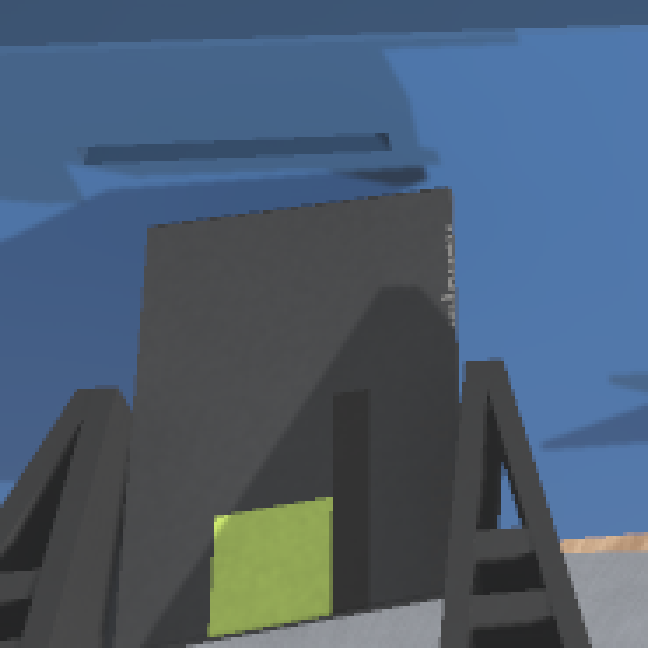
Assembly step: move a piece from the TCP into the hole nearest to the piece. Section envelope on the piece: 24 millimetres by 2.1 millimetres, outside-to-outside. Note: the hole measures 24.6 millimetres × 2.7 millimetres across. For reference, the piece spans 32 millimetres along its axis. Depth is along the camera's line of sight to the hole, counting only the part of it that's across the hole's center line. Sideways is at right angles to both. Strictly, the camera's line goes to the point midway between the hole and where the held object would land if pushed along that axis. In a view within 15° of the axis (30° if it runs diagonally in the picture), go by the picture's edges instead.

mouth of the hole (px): (236, 148)
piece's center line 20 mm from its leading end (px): (298, 454)
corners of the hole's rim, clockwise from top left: (75, 147), (387, 133), (391, 150), (83, 164)
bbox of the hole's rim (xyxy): [75, 133, 391, 164]
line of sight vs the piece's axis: 67°
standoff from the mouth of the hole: 4 mm
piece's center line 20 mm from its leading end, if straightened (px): (266, 444)
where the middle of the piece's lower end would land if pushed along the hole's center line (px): (310, 170)
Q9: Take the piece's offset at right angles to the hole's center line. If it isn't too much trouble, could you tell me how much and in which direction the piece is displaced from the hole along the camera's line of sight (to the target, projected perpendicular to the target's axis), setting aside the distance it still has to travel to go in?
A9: 2 mm away from the camera
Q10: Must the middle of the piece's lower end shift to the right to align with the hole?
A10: no
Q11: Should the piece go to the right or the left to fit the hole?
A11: It should go to the left.
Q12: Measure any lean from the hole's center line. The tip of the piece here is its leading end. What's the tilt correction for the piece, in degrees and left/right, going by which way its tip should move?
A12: 7° right
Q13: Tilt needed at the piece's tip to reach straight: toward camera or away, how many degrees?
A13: Away, 7°
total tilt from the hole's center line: 10°
